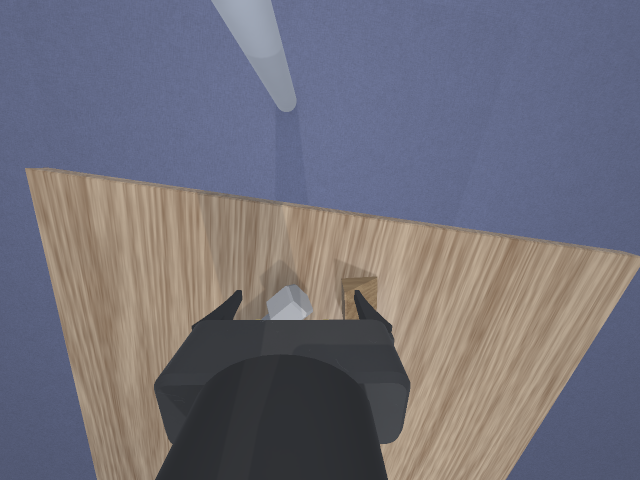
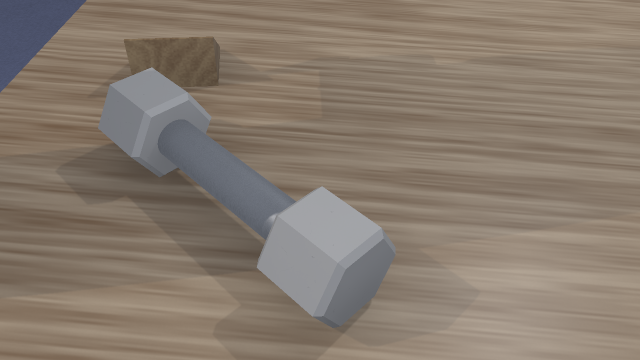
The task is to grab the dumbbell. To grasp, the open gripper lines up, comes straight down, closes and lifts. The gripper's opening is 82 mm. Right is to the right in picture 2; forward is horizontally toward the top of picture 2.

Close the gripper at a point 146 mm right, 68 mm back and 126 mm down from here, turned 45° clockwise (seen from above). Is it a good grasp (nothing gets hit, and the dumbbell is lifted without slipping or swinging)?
Yes.
